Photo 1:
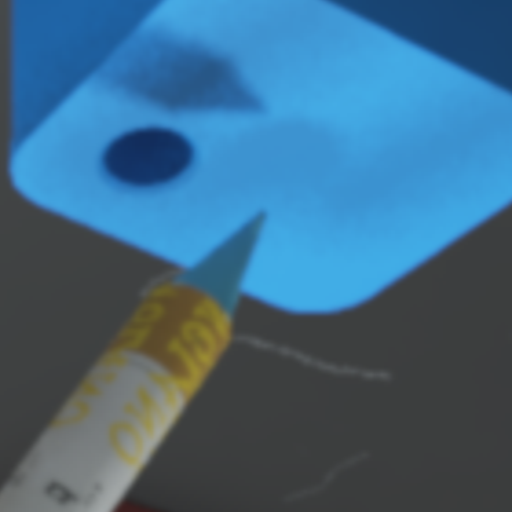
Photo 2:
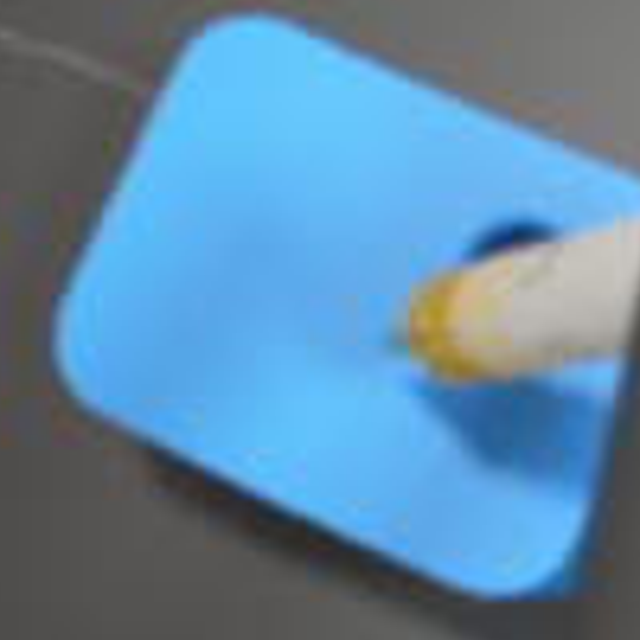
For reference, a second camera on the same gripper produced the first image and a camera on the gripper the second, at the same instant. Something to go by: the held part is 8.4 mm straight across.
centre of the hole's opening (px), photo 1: (148, 162)
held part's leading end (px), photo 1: (263, 214)
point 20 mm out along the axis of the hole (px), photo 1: (156, 313)
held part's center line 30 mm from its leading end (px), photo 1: (117, 416)
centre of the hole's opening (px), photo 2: (520, 278)
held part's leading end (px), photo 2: (384, 343)
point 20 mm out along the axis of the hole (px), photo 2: (480, 243)
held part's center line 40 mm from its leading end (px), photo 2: (585, 298)
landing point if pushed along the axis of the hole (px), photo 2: (413, 358)
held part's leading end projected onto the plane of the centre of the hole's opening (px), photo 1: (254, 125)
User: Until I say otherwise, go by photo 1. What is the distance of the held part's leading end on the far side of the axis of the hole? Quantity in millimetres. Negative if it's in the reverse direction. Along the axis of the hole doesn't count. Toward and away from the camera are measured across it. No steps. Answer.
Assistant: -3.7
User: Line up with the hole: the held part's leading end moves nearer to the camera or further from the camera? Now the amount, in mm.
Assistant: further, 3.7 mm
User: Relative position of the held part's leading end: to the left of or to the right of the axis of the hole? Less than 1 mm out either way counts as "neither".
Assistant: right
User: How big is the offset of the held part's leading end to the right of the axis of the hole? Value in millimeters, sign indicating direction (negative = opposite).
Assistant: 10.7
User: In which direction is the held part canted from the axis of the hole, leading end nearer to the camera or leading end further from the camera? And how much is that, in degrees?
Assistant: further, 12°
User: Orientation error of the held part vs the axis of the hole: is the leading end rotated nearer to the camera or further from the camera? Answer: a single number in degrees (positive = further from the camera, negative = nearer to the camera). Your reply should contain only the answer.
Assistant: 12
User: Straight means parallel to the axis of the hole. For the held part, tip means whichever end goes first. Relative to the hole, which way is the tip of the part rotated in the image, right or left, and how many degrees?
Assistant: Right, 28 degrees
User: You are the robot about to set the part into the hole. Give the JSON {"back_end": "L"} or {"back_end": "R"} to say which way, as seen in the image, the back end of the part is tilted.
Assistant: {"back_end": "L"}
